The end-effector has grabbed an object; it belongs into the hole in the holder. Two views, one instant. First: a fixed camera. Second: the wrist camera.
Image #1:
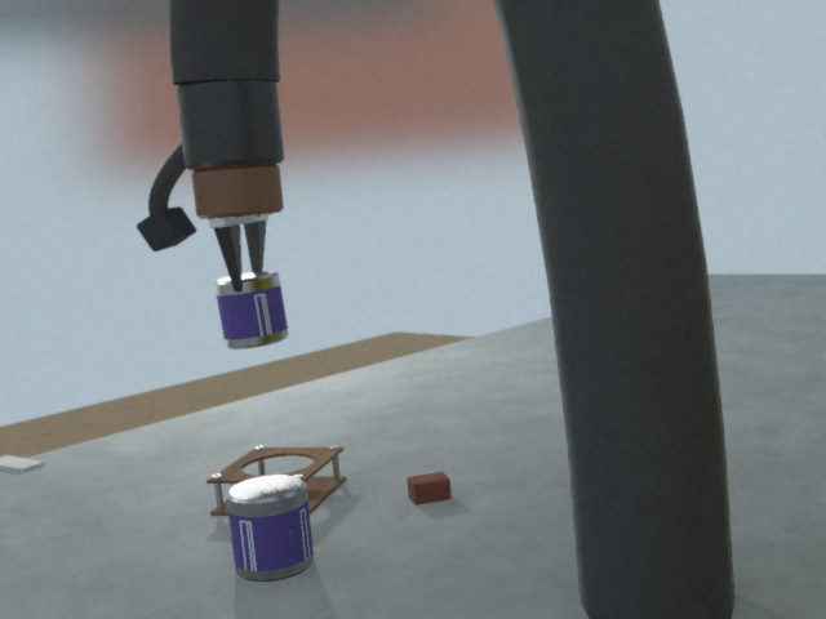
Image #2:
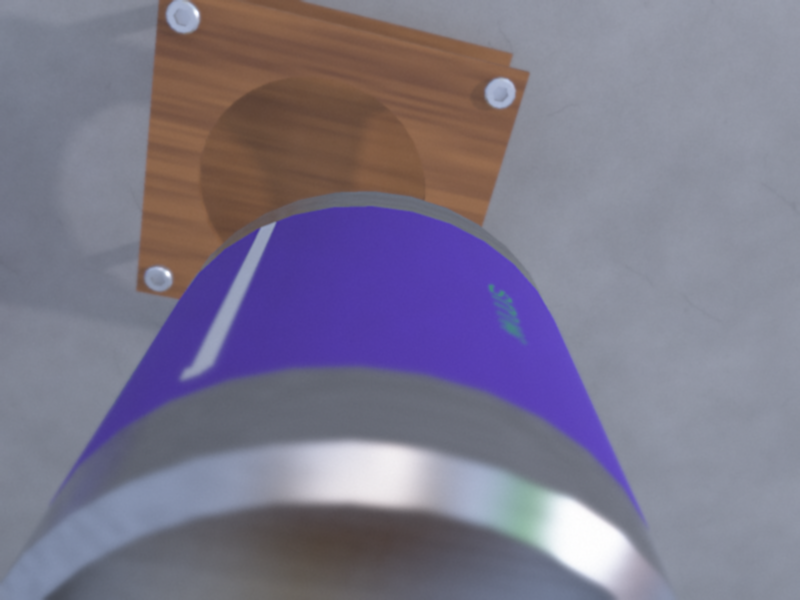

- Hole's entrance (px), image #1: (278, 463)
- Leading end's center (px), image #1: (257, 342)
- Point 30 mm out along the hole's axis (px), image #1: (273, 424)
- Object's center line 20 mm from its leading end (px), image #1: (253, 315)
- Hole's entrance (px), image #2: (312, 192)
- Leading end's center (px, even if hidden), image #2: (365, 369)
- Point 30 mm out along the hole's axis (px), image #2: (300, 243)
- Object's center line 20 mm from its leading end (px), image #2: (359, 471)
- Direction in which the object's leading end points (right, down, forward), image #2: [-0.01, -0.42, 0.91]
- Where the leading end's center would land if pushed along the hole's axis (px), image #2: (371, 156)
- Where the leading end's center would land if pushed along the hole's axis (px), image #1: (270, 458)

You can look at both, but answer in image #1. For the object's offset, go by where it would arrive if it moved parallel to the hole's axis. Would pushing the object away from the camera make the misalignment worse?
Yes

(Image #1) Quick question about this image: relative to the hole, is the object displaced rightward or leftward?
It's displaced leftward.

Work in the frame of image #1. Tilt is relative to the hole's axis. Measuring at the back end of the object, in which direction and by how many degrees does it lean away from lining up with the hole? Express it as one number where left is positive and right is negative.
+3.5°
